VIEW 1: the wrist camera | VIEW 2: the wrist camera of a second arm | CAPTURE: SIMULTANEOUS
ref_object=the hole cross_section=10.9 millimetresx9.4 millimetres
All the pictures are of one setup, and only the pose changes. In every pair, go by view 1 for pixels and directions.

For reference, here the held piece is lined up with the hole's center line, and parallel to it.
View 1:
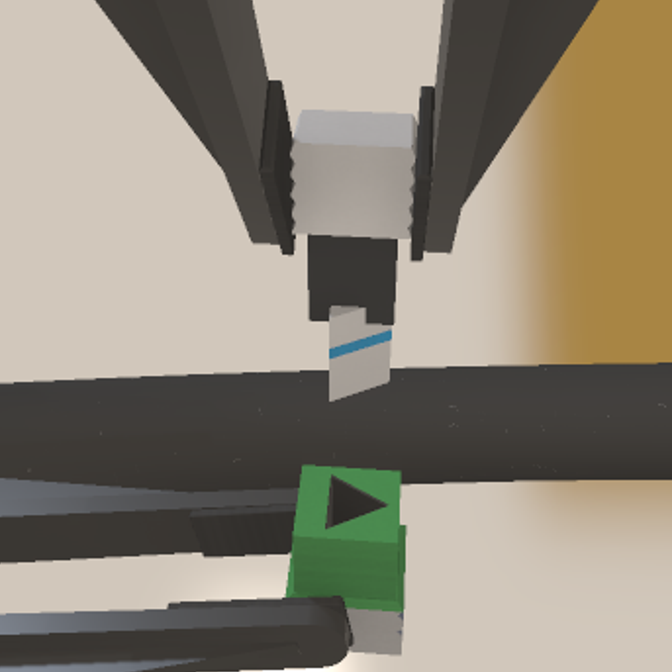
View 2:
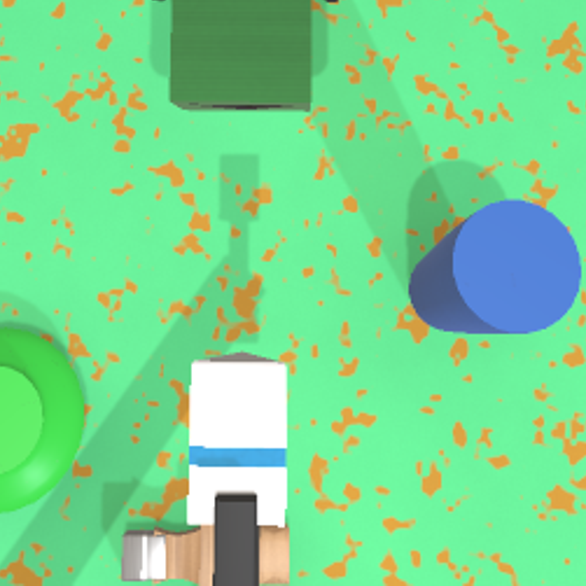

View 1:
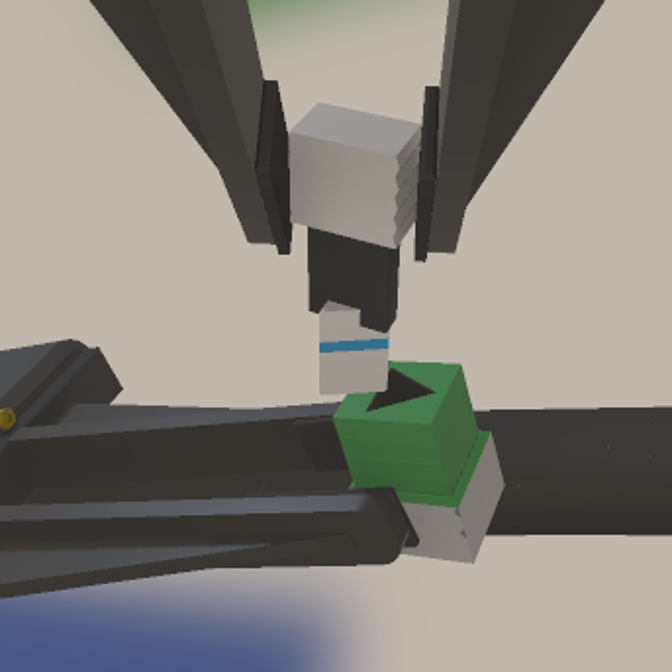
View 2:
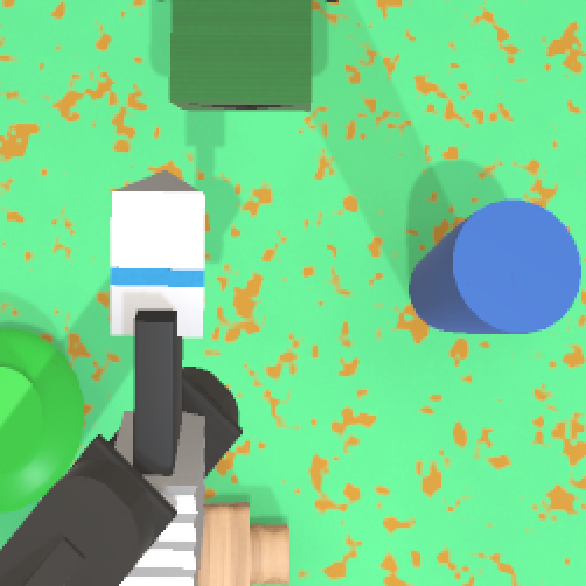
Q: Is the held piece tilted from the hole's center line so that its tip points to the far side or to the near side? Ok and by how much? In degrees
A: 10° to the far side

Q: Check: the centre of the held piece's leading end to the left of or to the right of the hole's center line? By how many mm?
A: 7 mm left

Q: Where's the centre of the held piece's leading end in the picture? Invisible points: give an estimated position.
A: (351, 380)

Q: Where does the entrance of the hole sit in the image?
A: (397, 390)

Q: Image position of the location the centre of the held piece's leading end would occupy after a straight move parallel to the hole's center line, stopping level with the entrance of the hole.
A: (365, 425)

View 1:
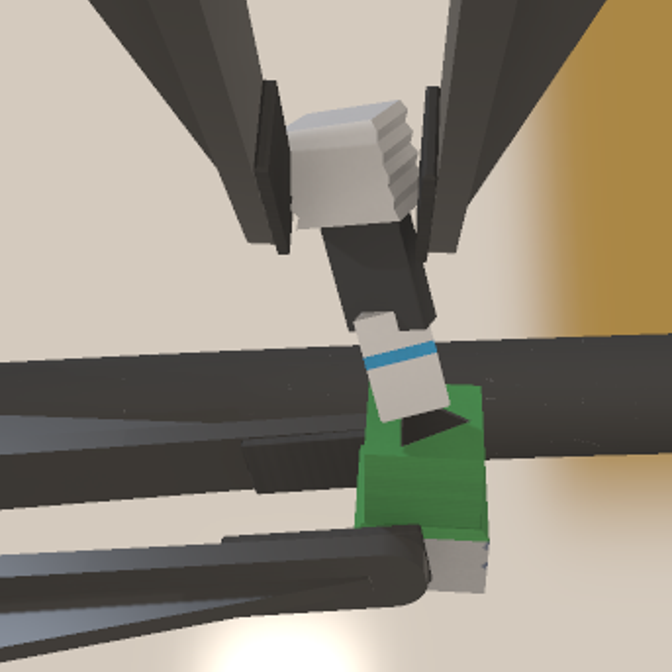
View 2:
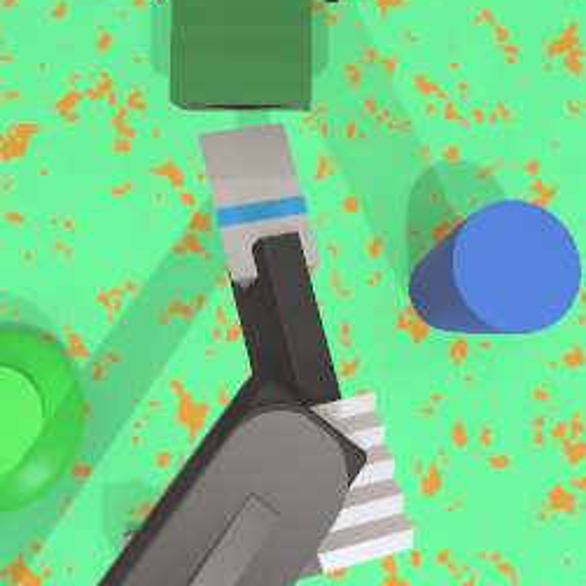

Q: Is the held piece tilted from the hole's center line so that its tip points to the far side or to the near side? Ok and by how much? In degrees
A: 15° to the near side

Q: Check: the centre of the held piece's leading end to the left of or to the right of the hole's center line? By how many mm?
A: 2 mm left

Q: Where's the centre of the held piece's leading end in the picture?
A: (413, 405)

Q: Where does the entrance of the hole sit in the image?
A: (424, 418)

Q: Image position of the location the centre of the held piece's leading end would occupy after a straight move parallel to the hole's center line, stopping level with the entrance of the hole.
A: (413, 423)

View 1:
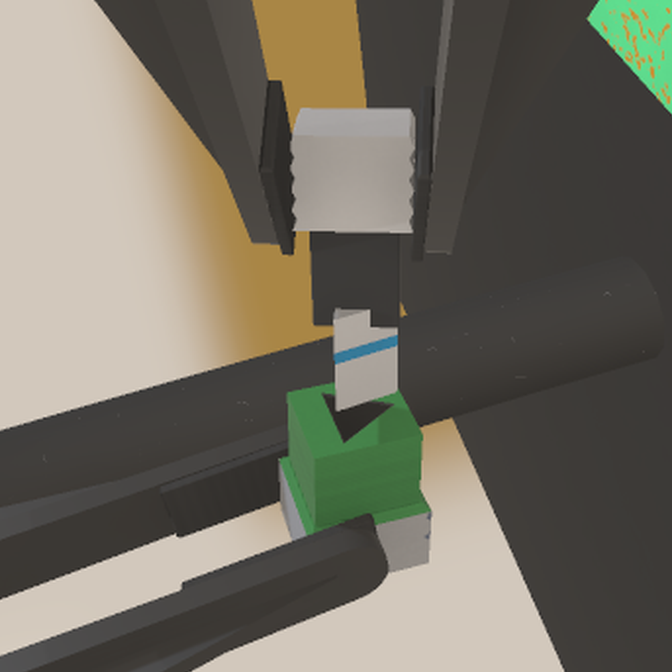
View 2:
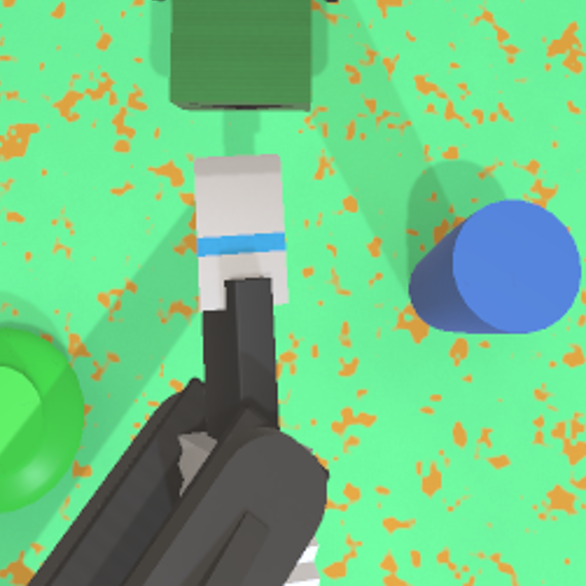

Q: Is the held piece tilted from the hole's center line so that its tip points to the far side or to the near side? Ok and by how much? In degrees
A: 3° to the near side

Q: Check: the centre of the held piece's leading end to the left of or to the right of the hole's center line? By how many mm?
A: 1 mm right

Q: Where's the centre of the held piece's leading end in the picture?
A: (358, 391)

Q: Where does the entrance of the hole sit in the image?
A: (353, 412)

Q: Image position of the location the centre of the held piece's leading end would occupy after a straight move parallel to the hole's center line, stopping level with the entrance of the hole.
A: (358, 419)

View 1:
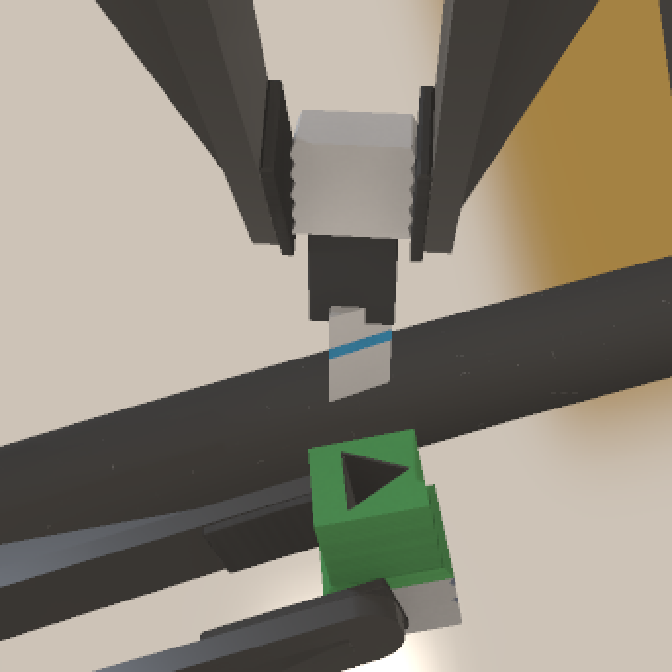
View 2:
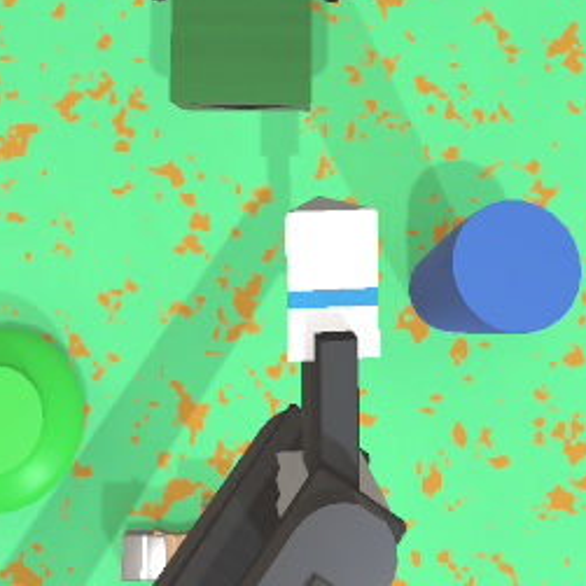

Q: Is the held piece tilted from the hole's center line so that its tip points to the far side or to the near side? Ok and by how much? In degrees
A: 0°

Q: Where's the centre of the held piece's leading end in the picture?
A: (350, 380)

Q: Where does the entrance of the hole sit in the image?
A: (366, 476)

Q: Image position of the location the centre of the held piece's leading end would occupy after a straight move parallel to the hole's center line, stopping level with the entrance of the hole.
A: (362, 429)

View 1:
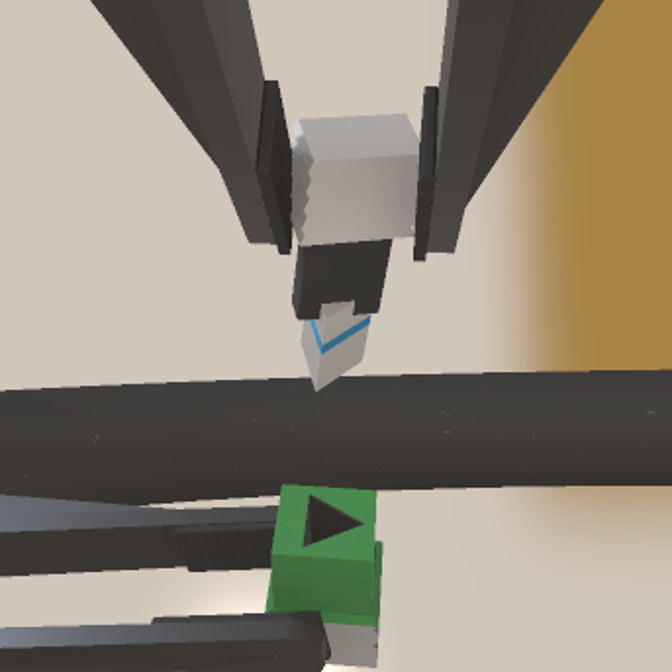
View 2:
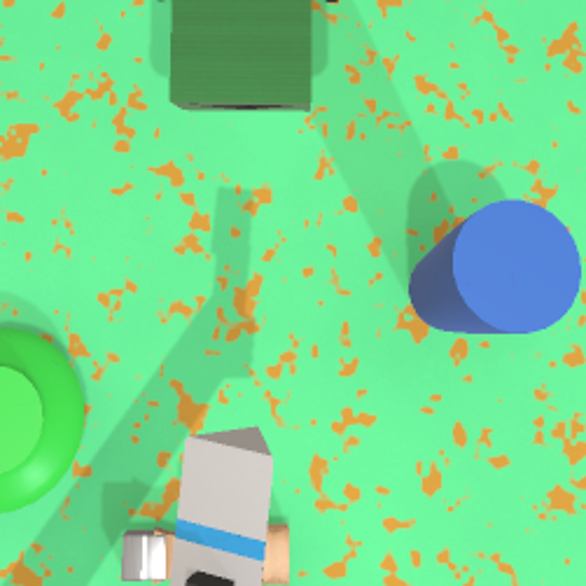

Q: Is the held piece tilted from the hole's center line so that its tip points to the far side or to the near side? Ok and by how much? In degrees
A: 6° to the far side

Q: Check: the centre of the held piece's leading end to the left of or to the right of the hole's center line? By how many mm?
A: 0 mm

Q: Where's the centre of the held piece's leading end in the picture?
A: (326, 366)

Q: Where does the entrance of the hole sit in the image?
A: (325, 521)

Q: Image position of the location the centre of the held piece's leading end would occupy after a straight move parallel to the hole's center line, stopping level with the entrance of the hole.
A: (325, 520)
